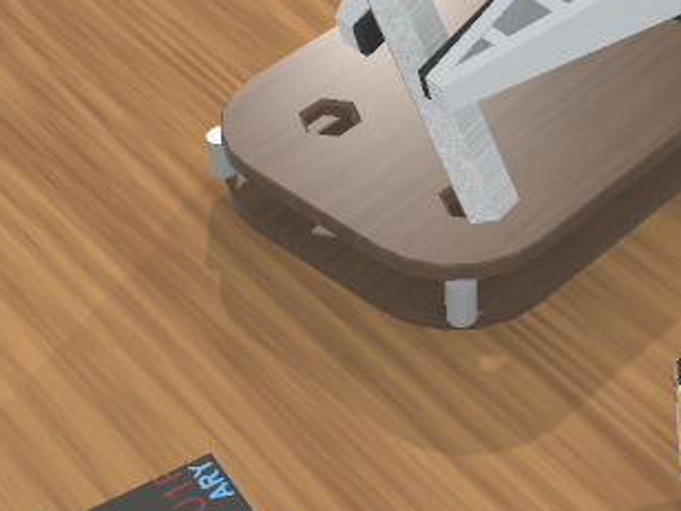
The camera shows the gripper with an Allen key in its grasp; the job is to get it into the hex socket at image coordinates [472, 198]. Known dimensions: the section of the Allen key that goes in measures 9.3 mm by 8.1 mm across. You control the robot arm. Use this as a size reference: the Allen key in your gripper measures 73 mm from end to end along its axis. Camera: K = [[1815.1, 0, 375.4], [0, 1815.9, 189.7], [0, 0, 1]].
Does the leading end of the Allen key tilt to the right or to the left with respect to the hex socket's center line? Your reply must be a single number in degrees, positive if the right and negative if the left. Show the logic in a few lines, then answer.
Leading end at (491, 206)
30 mm back along its center line: (421, 48)
If it were straight, that would be at (492, 43)
The difference has a component of 71.1 px to the left
At about 7.1 px/mm, that's 71.1 / 7.1 = 10.0 mm
Its upper end leans asin(10.0 / 30) = 19° that way, so its leading end points to the right
Final answer: 19
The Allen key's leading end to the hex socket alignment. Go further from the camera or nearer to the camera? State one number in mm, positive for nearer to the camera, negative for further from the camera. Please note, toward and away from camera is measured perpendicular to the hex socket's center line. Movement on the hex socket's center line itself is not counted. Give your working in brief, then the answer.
Leading end at (491, 206), hex socket at (472, 198)
Gap along the axis ≈ 19.5 mm
Pushed straight in, it lands at (491, 300)
Its miss has a component of 102.4 px nearer to the camera
Scale that way ≈ 4.09 px/mm
Offset = 102.4 / 4.09 = 25.0 mm
Final answer: -25.0
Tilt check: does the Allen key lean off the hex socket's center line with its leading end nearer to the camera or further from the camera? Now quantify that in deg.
3 degrees nearer
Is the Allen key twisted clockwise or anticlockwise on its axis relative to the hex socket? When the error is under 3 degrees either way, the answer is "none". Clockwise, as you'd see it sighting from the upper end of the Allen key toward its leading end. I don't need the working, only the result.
none
